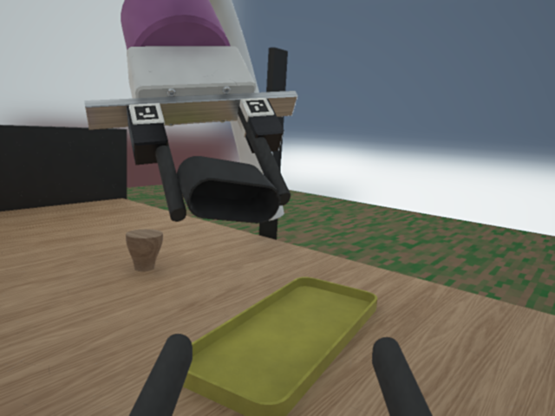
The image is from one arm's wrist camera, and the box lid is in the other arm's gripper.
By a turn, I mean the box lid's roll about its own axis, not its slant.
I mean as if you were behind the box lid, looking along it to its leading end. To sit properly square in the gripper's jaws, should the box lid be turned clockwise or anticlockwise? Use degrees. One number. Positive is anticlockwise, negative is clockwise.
-15.3

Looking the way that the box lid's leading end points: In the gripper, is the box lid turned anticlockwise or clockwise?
anticlockwise

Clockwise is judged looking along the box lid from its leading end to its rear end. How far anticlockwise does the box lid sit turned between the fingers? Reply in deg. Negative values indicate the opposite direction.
-15.3

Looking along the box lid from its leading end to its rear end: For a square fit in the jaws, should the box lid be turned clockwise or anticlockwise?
anticlockwise
